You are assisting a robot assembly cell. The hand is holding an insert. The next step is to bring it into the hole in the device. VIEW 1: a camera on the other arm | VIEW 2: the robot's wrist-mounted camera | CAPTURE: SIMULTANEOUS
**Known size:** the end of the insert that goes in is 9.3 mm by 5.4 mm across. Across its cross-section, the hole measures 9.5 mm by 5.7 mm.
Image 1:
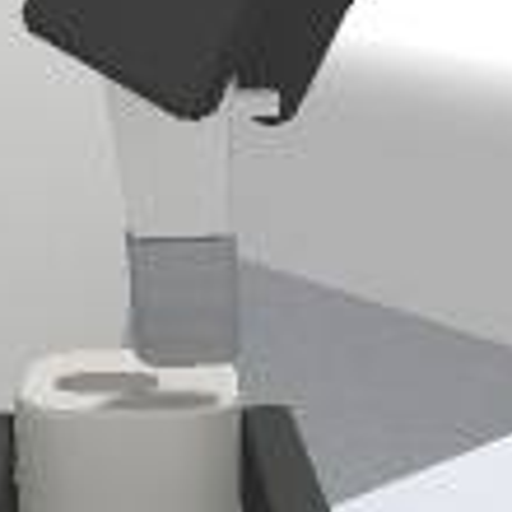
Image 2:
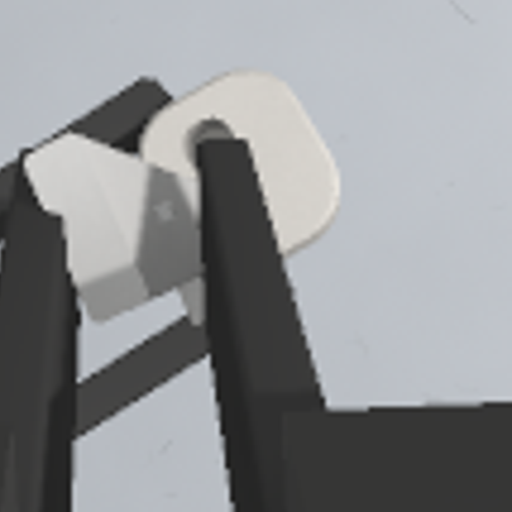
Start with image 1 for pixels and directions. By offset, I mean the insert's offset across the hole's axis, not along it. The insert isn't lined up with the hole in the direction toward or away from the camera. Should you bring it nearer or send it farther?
Farther
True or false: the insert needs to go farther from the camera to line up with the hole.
True
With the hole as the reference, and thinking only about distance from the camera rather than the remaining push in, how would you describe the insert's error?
Closer to the camera than the target
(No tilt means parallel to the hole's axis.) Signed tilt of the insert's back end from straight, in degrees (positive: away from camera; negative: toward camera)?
-11°
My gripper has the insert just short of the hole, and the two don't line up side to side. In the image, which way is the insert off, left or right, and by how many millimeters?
Right, 7.3 mm
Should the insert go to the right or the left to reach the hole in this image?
The left
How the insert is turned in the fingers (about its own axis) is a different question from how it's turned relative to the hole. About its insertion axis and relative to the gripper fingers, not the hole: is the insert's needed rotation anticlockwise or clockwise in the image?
clockwise
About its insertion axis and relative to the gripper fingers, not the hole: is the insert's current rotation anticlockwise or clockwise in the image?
anticlockwise
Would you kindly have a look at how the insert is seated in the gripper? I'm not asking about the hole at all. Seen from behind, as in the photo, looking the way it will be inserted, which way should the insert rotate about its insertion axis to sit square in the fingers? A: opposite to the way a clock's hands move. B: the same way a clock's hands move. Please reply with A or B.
B
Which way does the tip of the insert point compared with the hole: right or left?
Right
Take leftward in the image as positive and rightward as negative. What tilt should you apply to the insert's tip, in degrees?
3°
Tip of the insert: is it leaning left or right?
Right.
